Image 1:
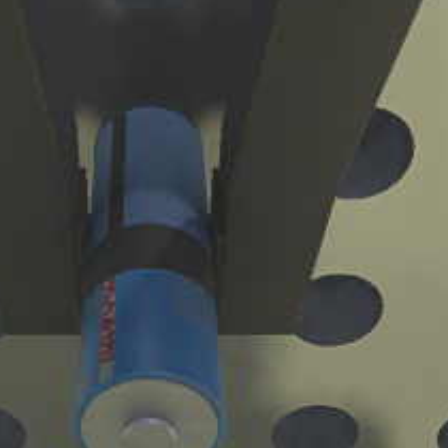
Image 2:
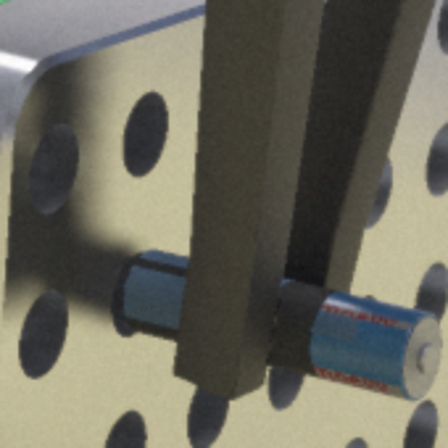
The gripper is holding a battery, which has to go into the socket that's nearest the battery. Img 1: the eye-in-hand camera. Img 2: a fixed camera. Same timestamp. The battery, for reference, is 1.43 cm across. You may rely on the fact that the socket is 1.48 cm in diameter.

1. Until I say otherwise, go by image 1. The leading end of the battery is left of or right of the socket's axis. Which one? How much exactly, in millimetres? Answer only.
right, 0.1 mm

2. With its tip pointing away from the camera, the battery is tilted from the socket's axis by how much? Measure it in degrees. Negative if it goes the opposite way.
2

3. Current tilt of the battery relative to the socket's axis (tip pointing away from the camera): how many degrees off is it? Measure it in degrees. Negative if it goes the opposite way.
2

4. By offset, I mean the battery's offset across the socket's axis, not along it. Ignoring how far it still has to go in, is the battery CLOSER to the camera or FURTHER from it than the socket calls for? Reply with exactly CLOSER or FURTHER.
CLOSER

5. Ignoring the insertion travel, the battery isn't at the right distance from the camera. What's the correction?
Move it farther from the camera.
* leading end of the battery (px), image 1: (149, 154)
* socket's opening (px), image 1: (148, 154)
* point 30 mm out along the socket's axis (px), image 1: (148, 302)
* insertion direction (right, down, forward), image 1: [0.00, -0.66, 0.75]
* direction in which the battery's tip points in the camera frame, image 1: [0.00, -0.63, 0.78]
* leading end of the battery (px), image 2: (144, 290)
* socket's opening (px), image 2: (134, 295)
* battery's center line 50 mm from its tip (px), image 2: (422, 357)
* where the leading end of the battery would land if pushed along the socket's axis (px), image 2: (135, 287)
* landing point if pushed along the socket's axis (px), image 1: (149, 146)

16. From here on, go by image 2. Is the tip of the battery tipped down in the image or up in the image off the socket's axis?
down

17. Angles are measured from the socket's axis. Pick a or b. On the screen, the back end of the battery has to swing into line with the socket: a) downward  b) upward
a
